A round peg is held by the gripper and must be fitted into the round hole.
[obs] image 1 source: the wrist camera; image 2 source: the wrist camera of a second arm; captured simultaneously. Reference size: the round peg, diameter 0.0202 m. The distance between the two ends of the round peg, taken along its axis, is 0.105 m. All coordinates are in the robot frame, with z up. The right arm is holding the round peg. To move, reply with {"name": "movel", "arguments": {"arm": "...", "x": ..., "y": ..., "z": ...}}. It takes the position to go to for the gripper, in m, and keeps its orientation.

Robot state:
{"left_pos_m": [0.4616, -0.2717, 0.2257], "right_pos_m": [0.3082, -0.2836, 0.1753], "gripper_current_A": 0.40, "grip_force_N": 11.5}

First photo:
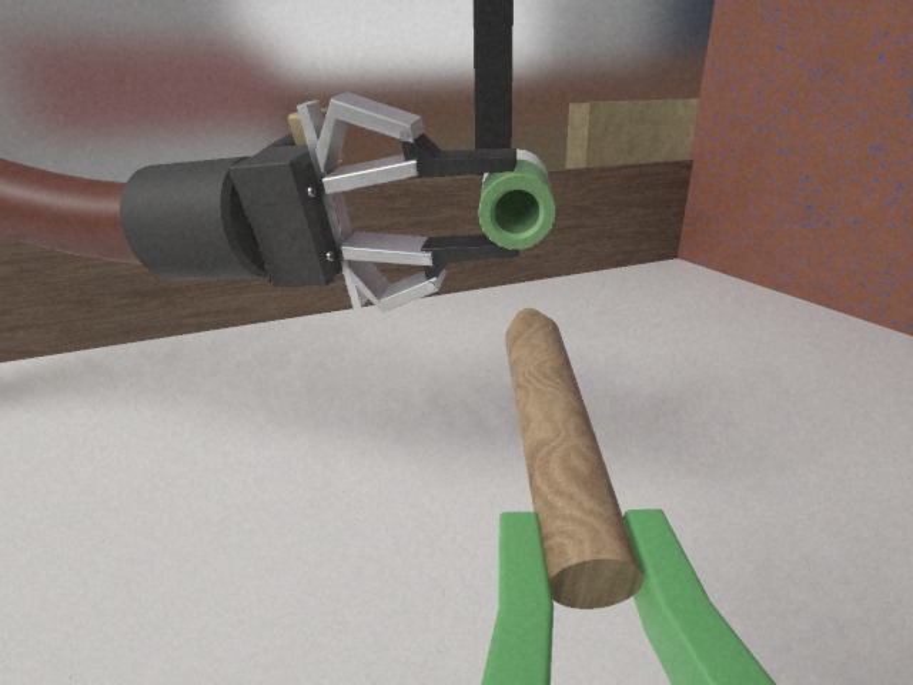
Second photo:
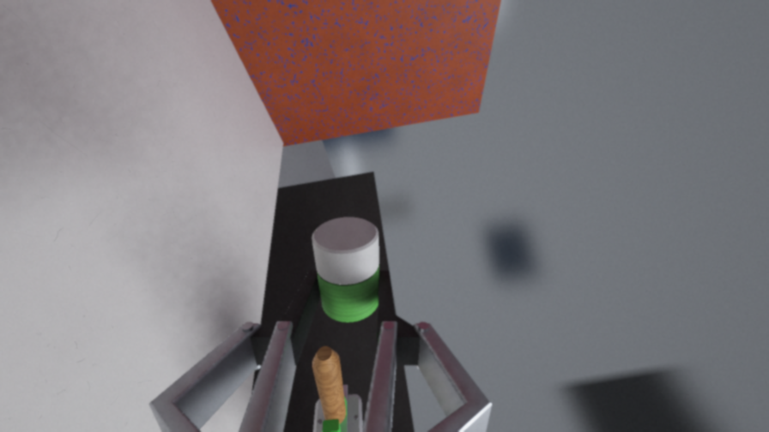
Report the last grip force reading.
11.5 N

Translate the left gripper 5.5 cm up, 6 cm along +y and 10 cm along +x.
{"name": "movel", "arguments": {"arm": "left", "x": 0.5616, "y": -0.2117, "z": 0.2807}}
